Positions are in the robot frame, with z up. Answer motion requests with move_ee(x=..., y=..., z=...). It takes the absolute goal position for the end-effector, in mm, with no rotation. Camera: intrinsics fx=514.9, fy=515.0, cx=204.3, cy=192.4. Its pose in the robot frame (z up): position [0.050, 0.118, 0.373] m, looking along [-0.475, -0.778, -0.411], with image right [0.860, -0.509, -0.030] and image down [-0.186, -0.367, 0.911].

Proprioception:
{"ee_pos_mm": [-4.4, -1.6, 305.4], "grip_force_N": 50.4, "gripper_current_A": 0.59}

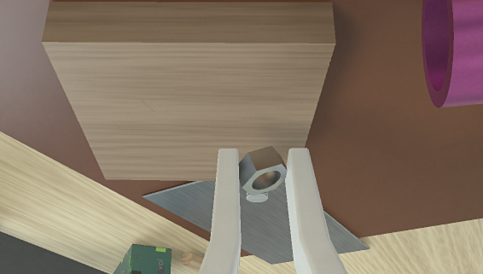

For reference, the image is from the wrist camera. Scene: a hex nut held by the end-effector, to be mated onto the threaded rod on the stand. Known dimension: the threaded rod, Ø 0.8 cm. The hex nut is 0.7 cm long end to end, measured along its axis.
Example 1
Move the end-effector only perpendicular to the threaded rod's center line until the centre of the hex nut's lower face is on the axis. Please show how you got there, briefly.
Now at [-4.4, -1.6, 305.4]
Move by [-14.9, -31.7, 0.0]
x: -4.4 - 14.9 = -19.3
y: -1.6 - 31.7 = -33.3
z: 305.4 + 0.0 = 305.4
=> move_ee(x=-19.3, y=-33.3, z=305.4)
